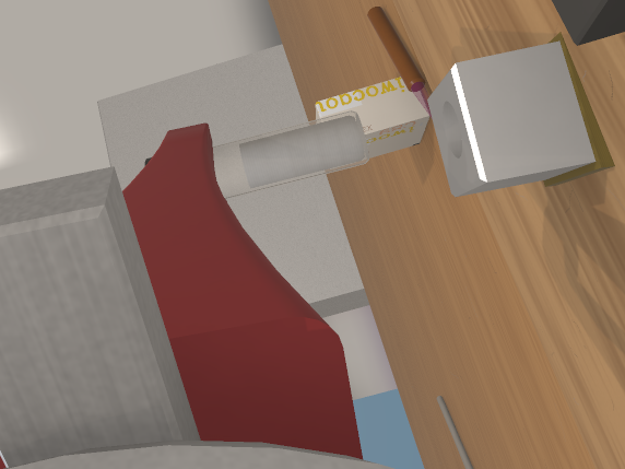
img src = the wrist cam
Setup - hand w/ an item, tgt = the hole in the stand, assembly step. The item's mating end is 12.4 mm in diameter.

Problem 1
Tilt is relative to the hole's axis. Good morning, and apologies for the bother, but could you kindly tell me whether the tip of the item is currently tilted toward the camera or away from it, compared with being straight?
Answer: Toward
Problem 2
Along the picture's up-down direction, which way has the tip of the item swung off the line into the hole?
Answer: Upward
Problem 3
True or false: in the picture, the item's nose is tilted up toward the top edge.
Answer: True
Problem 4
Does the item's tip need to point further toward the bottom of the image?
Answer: Yes
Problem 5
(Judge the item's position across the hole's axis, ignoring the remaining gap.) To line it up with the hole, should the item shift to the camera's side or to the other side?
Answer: the other side
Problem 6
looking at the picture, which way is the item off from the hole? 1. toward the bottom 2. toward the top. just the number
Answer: 2
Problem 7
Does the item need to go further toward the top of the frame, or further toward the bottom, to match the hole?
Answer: Further toward the bottom
